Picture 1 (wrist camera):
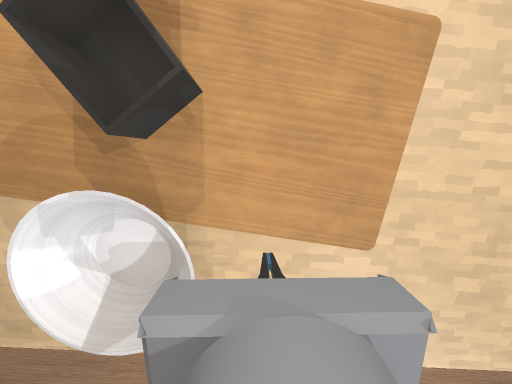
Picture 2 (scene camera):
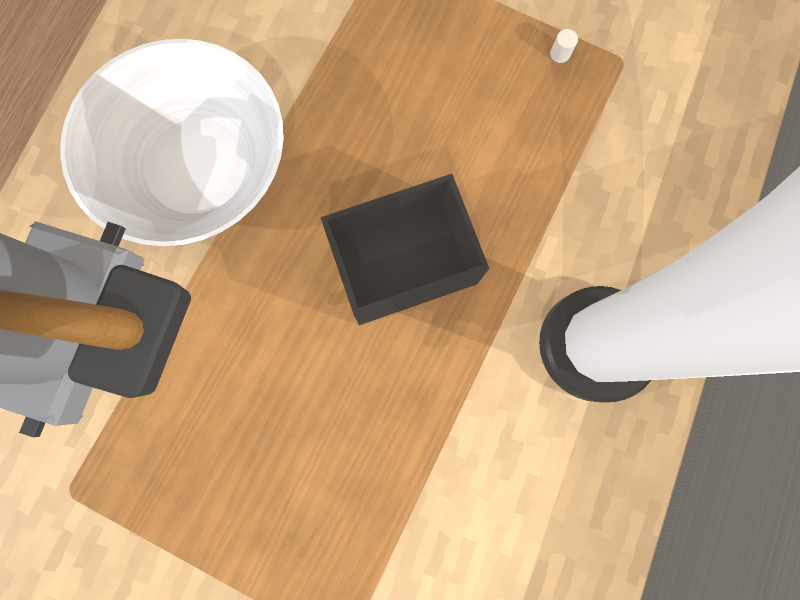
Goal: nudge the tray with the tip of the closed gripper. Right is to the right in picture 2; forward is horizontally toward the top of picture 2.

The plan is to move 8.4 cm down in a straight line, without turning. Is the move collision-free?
No
